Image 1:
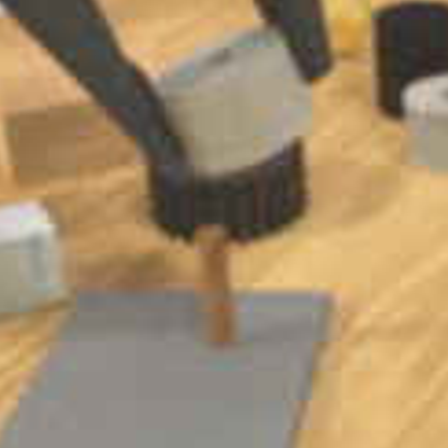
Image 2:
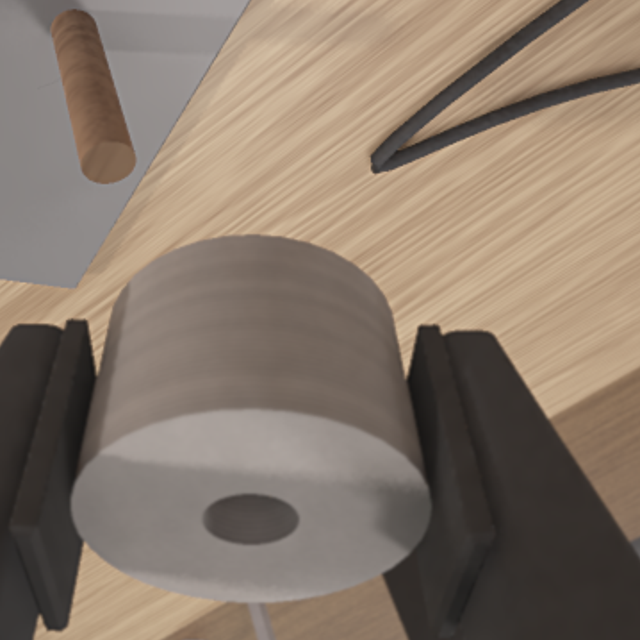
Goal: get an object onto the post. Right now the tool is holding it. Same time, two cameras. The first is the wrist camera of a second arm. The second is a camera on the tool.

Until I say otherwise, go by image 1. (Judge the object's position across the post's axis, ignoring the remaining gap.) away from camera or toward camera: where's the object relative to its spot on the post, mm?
toward camera, 3.6 mm
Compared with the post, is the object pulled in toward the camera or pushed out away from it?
Pulled in
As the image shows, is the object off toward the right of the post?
Yes
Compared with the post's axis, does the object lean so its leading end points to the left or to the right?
right
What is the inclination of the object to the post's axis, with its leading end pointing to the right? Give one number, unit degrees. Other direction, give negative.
19.3
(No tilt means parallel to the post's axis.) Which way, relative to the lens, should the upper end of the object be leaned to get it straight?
Toward the lens
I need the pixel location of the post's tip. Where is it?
(210, 231)
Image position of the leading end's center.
(253, 137)
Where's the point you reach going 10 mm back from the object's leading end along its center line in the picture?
(234, 98)
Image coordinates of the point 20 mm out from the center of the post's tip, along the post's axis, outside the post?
(201, 151)
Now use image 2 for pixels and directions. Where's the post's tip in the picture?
(108, 163)
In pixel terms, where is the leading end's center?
(251, 341)
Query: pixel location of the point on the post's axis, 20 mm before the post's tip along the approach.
(143, 297)
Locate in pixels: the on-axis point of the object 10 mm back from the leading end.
(251, 423)
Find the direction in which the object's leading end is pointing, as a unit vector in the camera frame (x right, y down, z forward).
[0.01, -0.61, 0.79]
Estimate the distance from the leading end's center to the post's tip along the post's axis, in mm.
23.6 mm
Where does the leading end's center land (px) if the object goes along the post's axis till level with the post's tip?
(195, 187)
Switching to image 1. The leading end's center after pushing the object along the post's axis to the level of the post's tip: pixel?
(262, 233)
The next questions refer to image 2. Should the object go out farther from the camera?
No
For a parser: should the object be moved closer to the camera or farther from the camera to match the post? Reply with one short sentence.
It should be moved closer to the camera.
